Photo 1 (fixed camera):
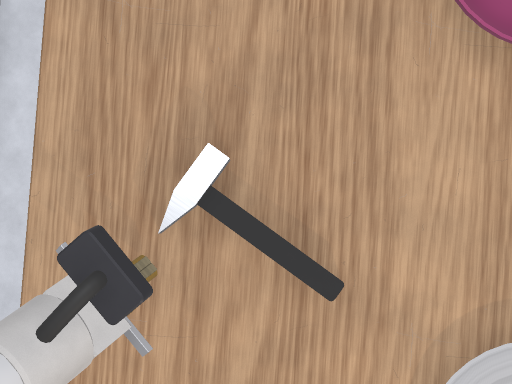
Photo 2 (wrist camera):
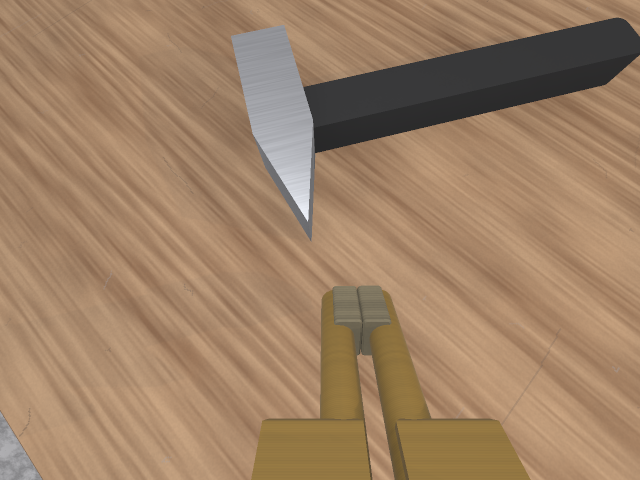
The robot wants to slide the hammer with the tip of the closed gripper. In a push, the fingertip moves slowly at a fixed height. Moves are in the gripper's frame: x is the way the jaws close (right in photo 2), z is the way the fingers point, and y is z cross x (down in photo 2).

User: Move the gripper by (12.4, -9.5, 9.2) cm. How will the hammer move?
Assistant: It slides, and turns counterclockwise by about 15° (seen from above).

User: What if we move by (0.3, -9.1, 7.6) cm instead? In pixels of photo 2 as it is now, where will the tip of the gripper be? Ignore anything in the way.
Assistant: (354, 17)

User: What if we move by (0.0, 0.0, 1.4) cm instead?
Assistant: (352, 278)
